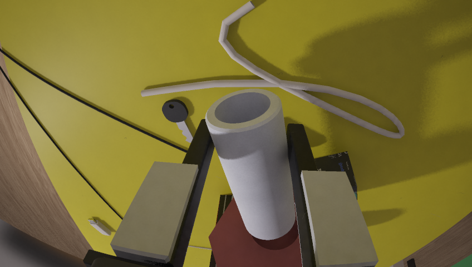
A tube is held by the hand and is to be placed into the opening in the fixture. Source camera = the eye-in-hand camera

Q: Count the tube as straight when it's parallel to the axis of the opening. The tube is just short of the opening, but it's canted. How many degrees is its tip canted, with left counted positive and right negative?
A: -8°

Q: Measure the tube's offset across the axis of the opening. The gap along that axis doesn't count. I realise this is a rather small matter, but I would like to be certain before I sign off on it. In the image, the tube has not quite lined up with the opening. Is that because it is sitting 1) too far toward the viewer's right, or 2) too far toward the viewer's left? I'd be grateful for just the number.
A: 2

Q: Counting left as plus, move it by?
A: -4.6 mm

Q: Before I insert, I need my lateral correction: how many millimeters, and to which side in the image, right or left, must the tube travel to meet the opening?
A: 4.6 mm, right

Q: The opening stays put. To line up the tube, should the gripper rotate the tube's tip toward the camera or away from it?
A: Rotate the tip 4° away from the camera.

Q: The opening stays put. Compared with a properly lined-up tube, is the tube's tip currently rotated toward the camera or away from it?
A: The tip is rotated 4° toward the camera.
